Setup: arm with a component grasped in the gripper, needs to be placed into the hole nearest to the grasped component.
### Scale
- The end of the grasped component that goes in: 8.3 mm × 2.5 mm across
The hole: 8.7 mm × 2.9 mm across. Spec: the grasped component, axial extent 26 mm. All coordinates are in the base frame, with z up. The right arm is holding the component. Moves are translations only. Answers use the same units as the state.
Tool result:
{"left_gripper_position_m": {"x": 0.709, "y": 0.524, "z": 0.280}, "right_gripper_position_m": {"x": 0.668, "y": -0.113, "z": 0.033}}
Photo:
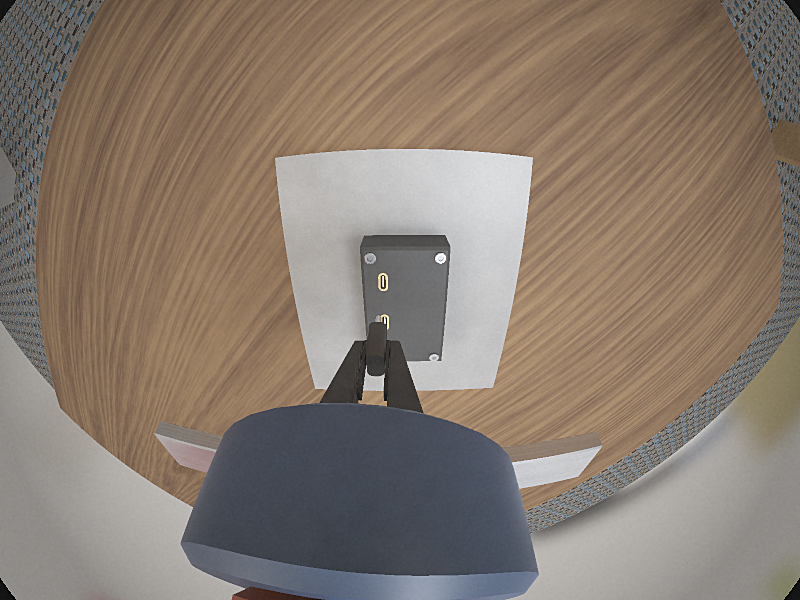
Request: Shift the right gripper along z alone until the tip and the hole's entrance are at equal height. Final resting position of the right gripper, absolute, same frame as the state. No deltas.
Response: {"x": 0.668, "y": -0.113, "z": -0.007}
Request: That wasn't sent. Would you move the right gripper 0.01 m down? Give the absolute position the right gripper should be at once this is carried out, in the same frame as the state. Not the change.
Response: {"x": 0.668, "y": -0.113, "z": 0.023}
